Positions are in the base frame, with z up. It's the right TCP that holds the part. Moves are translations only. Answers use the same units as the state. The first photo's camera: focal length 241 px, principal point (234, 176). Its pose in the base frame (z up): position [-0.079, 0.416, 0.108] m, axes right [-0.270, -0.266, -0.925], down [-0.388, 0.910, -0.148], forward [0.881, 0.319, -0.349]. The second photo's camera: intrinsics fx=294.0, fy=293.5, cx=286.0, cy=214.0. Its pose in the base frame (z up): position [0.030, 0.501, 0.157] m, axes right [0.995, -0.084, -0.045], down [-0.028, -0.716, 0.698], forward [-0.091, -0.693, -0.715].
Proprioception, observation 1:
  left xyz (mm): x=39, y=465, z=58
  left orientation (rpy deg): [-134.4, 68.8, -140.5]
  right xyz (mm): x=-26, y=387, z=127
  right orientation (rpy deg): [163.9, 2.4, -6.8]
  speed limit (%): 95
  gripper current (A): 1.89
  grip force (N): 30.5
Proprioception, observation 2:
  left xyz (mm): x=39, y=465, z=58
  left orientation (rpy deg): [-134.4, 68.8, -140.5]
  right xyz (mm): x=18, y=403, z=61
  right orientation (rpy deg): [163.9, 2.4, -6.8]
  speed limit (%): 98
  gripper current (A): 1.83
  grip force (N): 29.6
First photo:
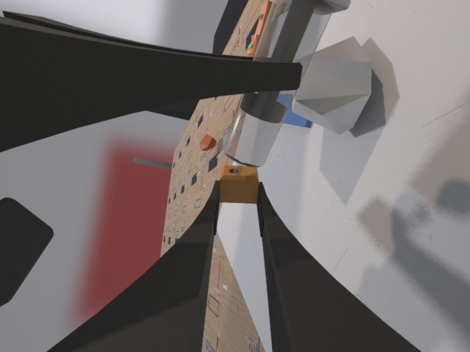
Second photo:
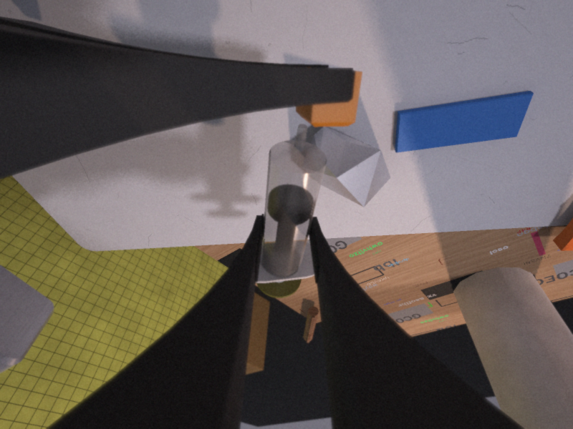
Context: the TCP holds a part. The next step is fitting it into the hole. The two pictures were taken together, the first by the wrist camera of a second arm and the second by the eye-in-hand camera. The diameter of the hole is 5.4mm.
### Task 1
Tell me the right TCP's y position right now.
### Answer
403
